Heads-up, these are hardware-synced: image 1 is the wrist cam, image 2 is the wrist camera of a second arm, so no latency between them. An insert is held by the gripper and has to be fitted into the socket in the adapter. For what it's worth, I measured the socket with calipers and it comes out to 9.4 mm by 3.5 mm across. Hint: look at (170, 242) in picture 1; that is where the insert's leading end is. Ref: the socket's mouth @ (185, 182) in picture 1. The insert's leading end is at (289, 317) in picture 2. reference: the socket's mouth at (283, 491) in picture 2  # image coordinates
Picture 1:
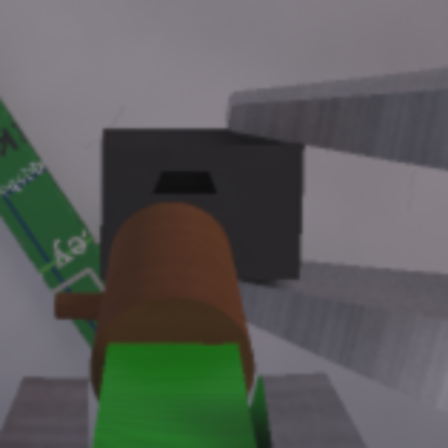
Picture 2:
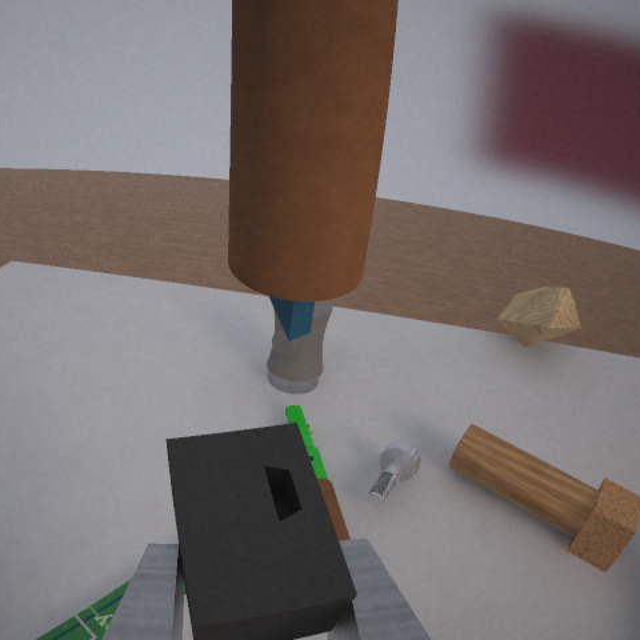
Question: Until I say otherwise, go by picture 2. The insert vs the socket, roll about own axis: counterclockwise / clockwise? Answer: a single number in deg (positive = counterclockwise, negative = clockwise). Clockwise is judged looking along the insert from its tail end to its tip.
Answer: 0
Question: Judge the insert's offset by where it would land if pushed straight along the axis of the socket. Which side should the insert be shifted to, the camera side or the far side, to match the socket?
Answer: The camera side, 3 mm.
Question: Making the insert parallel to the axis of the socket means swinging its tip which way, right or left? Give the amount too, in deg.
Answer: 1° left
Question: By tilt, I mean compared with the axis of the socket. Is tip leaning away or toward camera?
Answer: toward
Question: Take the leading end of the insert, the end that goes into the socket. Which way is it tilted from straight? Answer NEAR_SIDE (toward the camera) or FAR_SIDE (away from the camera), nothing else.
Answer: NEAR_SIDE
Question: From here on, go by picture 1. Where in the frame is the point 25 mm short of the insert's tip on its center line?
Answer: (171, 310)
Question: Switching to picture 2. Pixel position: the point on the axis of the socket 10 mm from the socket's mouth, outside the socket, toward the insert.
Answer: (292, 447)
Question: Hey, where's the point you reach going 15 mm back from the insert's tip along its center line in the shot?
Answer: (303, 179)
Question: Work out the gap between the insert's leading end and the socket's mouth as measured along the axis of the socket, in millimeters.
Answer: 28
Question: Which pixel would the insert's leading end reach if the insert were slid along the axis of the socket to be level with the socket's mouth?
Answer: (268, 472)
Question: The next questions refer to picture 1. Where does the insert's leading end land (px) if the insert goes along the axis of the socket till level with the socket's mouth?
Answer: (160, 192)
